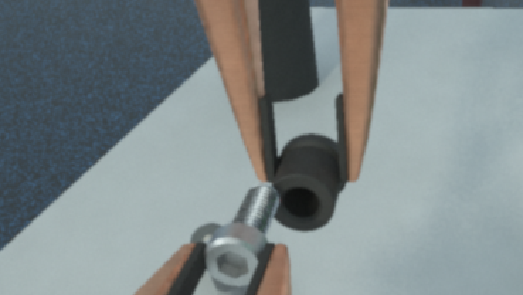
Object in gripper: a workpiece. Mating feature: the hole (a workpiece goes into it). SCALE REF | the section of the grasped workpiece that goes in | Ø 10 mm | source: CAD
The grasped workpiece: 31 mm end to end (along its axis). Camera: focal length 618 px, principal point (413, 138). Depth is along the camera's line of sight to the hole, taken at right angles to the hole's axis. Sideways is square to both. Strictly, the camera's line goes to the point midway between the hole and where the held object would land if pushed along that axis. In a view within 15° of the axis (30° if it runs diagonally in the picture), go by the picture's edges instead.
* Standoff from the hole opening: 3.0 mm
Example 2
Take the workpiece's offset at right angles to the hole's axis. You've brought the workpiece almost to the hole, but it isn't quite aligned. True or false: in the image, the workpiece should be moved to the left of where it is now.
False
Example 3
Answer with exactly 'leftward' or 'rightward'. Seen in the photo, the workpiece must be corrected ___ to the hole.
rightward
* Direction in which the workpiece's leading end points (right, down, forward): [0.04, -0.47, 0.88]
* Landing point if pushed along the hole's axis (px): (266, 191)
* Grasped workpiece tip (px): (263, 197)
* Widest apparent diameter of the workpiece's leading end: 33 px
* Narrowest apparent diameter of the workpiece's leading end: 26 px
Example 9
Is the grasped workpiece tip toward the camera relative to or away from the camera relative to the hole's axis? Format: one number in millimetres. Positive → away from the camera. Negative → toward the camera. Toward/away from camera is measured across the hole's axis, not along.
0.0
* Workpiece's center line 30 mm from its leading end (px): (233, 263)
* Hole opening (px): (300, 204)
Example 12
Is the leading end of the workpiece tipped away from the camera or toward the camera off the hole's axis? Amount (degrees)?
0°
